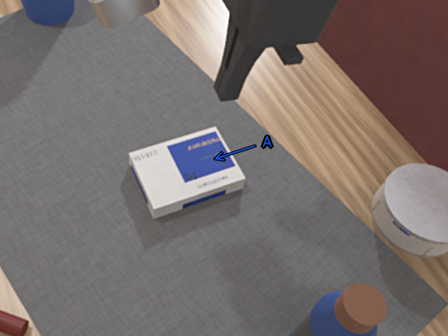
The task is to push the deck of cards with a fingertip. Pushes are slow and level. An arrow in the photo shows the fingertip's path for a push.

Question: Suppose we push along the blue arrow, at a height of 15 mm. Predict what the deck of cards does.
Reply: It slides along with almost no turn.
